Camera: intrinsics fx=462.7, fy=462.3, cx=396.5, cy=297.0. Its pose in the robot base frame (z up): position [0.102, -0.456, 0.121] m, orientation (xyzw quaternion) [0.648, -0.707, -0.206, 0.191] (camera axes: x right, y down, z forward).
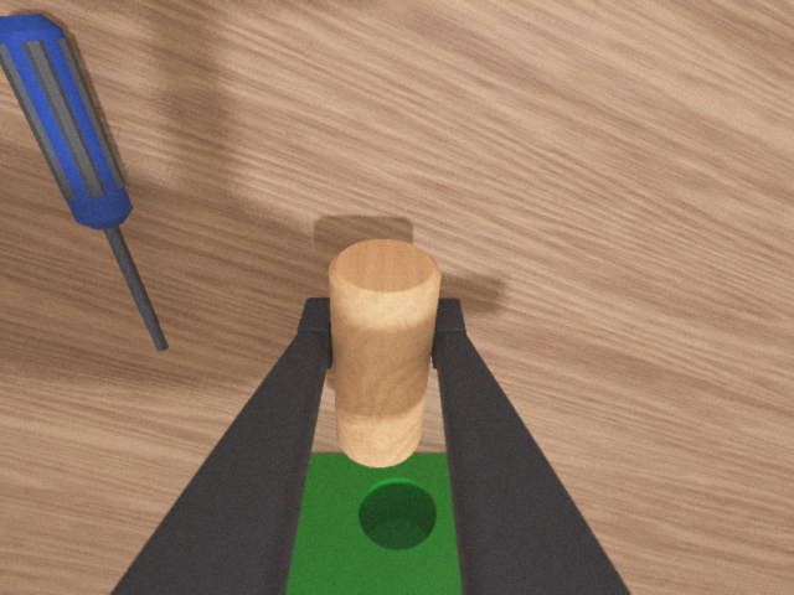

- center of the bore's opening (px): (397, 511)
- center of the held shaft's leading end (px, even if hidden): (378, 433)
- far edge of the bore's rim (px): (396, 477)
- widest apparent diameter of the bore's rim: 78 px
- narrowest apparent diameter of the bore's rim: 72 px
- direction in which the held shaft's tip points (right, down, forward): [-0.05, 0.80, 0.60]
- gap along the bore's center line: 3.70 cm
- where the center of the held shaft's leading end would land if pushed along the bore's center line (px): (380, 499)
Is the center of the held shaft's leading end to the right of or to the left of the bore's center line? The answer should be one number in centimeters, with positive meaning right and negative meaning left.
-0.65
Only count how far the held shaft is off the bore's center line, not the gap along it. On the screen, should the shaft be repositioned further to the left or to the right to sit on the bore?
It should be repositioned further to the right.
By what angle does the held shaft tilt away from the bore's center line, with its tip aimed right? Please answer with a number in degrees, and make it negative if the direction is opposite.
-2
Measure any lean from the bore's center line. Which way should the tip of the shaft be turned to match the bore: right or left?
Right
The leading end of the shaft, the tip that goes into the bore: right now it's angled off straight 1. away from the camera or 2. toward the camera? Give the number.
1
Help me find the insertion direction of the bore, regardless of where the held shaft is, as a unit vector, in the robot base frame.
[-1.00, 0.09, 0.00]
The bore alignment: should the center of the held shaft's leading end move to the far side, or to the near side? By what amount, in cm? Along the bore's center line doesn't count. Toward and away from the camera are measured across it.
near side, 0.51 cm
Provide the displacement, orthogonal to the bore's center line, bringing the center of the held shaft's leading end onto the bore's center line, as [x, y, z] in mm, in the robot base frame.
[-0.6, -6.5, 4.9]
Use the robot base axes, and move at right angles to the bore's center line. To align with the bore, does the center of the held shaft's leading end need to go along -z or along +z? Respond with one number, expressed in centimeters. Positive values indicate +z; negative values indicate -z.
0.49
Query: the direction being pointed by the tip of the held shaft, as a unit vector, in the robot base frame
[-0.99, 0.13, -0.08]
